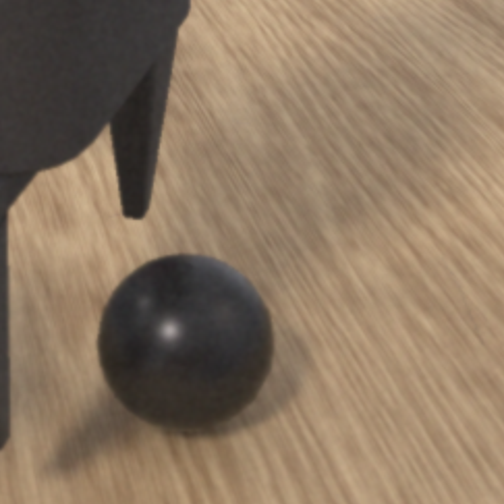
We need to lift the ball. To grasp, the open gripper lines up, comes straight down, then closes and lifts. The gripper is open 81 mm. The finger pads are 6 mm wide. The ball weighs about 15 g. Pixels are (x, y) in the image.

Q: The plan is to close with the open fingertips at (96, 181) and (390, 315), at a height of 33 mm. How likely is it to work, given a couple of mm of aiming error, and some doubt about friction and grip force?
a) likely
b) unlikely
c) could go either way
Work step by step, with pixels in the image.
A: Way in: clear.
Between the pads: nothing. They close 4 mm short of it.
Answer: b
